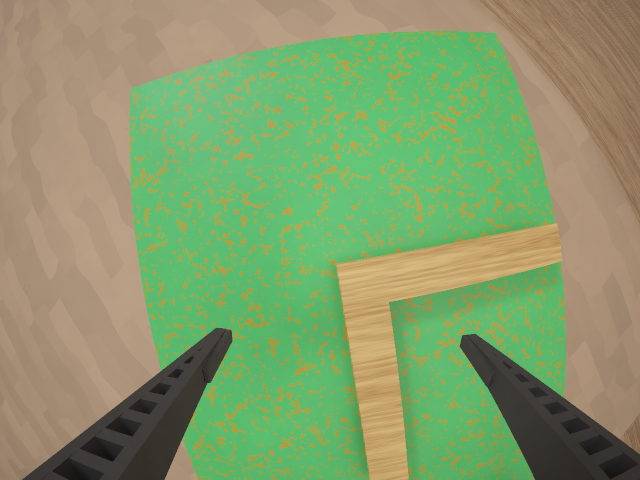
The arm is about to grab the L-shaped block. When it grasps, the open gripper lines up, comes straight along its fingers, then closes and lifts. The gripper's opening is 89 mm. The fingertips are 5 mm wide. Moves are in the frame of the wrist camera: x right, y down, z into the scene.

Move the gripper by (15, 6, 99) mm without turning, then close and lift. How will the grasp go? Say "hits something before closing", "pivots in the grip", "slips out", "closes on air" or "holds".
holds
